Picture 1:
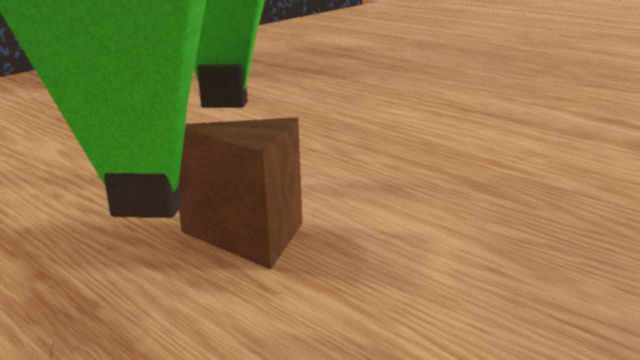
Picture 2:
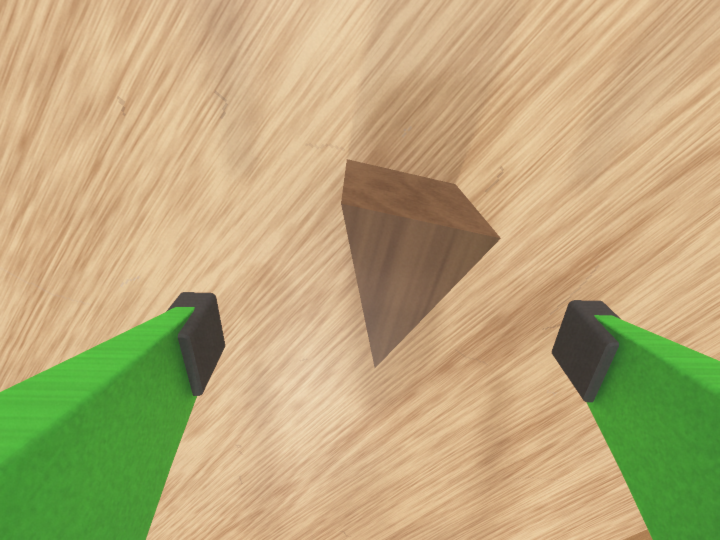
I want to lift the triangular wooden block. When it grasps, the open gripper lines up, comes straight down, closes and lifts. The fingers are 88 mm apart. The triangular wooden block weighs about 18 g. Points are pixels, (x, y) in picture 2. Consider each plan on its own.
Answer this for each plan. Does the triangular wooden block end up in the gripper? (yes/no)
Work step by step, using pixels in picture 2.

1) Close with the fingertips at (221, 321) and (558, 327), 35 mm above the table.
Way in: clear.
The fingers overlap it by 7 mm from their tips.
Width at the pads: 14 mm
Once gripped, the pads press on it about 25° from head-on.
Weight: about 18 g
Center of mass: (396, 240), 17 mm horizontally from the middle of where it's gripped
The pads can hold that.
Answer: yes

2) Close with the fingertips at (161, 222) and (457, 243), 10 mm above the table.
Way in: clear.
The fingers overlap it by 31 mm from their tips.
Width at the pads: 28 mm
Once gripped, the pads press on it head-on.
Weight: about 18 g
Center of mass: (396, 240), 4 mm horizontally from the middle of where it's gripped
The pads can hold that.
Answer: yes

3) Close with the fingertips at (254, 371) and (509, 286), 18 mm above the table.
Way in: clear.
The fingers overlap it by 24 mm from their tips.
They meet a corner or a slope.
That's too steep for friction to hold.
Answer: no

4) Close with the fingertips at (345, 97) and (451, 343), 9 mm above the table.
Way in: clear.
The fingers overlap it by 32 mm from their tips.
Width at the pads: 38 mm
Once gripped, the pads press on it about 10° from head-on.
Weight: about 18 g
Center of mass: (396, 240), 3 mm horizontally from the middle of where it's gripped
The pads can hold that.
Answer: yes

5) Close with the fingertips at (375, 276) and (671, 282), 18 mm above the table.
Way in: a finger hits the triangular wooden block at (375, 347).
Answer: no
